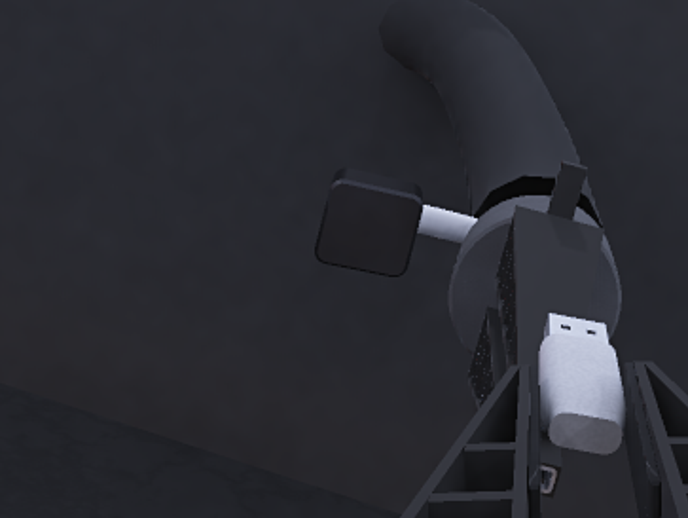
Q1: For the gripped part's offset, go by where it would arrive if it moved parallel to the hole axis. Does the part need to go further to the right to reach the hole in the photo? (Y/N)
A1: N
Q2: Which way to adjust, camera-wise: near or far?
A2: Far.
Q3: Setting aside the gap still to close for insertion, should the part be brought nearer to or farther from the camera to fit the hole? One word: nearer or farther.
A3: farther
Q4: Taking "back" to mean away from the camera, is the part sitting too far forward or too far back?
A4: too far forward
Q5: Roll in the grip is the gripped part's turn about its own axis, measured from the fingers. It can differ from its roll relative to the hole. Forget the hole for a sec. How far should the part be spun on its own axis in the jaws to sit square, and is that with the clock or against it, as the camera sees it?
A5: 13.4 degrees against the clock
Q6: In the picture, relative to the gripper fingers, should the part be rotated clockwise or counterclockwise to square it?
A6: It should be rotated counterclockwise.
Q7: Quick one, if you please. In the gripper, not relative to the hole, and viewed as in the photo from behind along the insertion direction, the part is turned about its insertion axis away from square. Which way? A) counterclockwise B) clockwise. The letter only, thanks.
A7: B
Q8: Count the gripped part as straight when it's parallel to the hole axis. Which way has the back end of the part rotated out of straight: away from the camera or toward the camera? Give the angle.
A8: Away from the camera, 4.2°
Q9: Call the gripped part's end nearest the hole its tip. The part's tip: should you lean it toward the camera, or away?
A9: away
